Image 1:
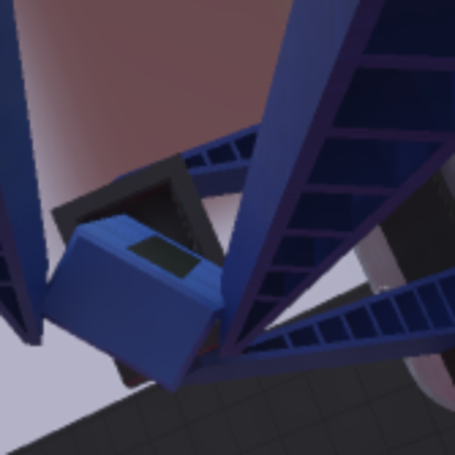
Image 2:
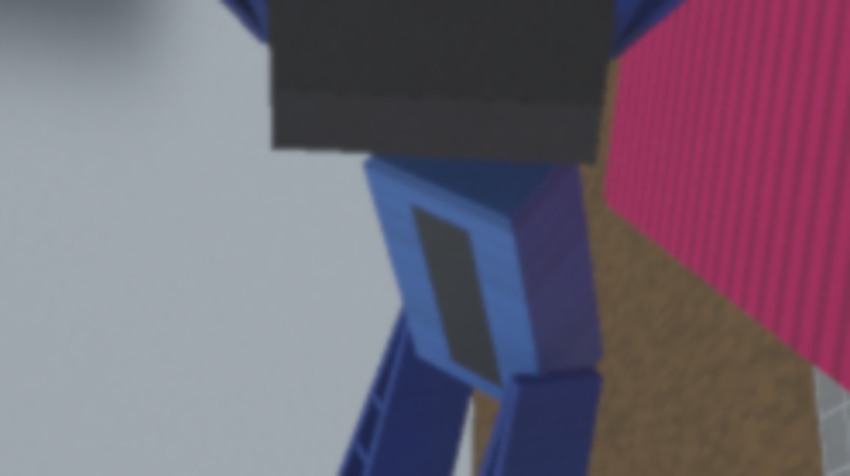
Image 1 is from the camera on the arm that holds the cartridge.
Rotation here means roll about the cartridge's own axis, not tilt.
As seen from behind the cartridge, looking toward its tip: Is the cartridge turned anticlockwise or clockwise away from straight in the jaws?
Clockwise
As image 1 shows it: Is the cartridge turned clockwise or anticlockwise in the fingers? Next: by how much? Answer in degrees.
Clockwise, 25 degrees
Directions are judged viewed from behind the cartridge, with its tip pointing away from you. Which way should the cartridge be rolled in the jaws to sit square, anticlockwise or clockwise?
Anticlockwise
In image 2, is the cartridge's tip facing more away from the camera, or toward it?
Toward
